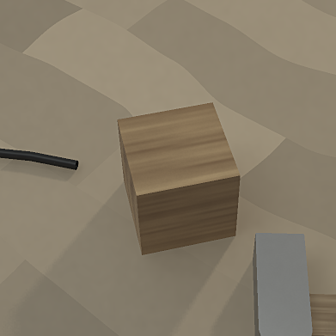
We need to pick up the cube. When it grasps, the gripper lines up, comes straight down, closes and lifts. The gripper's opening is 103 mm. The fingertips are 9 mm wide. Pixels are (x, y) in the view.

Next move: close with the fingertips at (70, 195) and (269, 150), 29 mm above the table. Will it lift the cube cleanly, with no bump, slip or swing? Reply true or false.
true
